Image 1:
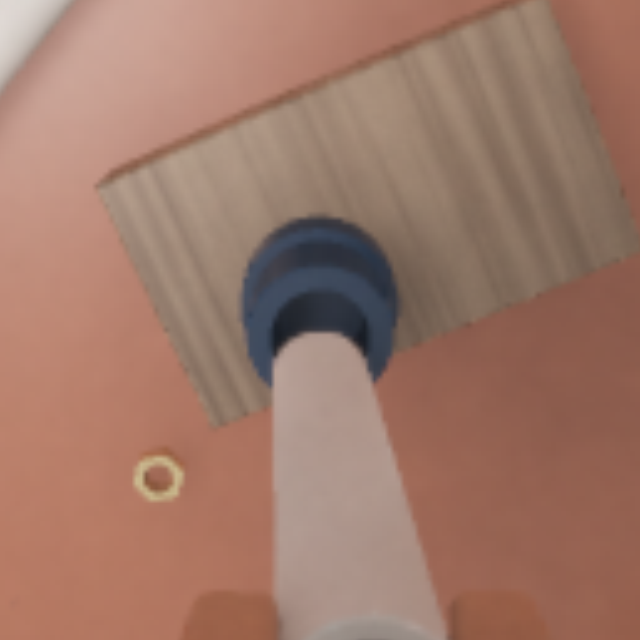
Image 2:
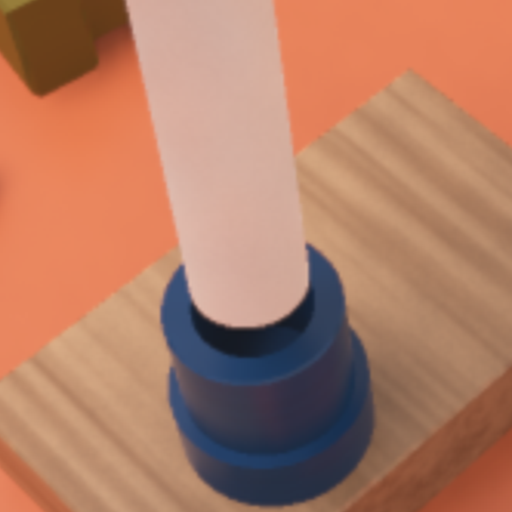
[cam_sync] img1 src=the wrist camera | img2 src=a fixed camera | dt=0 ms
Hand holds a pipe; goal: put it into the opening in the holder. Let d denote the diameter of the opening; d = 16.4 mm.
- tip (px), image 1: (319, 378)
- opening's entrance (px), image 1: (320, 338)
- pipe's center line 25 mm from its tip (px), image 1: (327, 424)
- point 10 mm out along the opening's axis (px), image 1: (320, 356)
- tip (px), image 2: (249, 279)
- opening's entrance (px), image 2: (252, 304)
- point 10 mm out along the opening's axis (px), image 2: (243, 262)
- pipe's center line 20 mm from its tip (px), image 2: (231, 175)
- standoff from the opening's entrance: 10.8 mm
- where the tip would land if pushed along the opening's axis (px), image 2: (259, 324)
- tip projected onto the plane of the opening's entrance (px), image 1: (319, 357)
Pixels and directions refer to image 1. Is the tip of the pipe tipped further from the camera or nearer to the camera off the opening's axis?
further
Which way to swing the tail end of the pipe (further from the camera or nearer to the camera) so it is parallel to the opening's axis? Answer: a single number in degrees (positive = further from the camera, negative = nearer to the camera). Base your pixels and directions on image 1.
3
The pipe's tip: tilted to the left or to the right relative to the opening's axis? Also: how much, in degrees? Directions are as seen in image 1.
2° left
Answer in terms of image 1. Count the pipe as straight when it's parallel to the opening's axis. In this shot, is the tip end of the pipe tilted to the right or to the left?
It's tilted to the left.
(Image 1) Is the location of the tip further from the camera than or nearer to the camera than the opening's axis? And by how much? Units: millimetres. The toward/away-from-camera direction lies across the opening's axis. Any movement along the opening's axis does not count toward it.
3.3 mm further
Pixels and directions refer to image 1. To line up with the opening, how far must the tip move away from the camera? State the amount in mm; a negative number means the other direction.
-3.3
